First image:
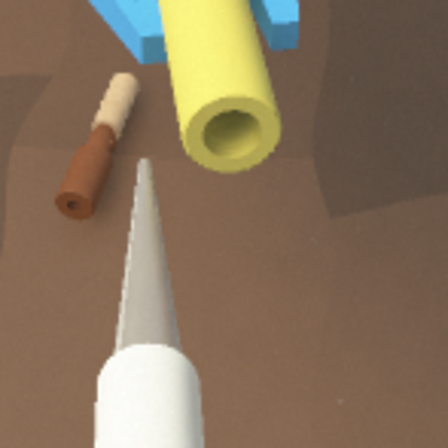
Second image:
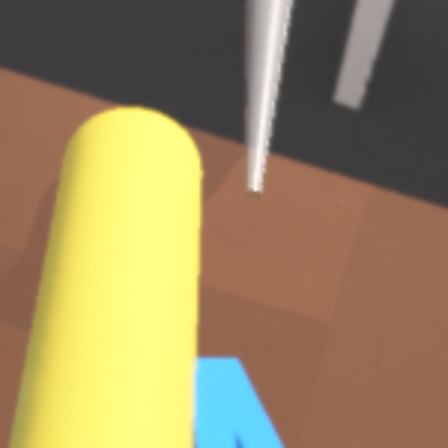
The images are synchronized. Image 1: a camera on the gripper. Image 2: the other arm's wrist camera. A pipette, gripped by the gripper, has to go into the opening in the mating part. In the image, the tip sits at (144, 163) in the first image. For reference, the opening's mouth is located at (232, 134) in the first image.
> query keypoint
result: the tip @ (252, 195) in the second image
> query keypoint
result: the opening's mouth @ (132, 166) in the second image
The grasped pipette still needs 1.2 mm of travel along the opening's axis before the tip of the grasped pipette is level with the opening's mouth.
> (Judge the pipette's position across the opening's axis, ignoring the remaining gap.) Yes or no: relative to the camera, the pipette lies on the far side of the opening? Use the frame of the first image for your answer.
Yes
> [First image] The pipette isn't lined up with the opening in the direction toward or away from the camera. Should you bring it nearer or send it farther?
Nearer
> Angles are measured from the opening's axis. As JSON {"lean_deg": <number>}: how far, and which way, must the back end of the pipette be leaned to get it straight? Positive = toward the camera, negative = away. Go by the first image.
{"lean_deg": -13}
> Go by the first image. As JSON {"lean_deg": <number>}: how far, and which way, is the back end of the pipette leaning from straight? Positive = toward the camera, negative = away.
{"lean_deg": 13}
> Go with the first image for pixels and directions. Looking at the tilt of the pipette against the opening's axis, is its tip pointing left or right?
right
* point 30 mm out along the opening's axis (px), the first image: (264, 279)
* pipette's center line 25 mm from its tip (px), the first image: (146, 249)
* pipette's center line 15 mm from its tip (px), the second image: (260, 95)
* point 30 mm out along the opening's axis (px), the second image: (147, 30)
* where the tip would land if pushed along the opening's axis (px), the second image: (252, 201)
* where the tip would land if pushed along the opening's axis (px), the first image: (144, 158)
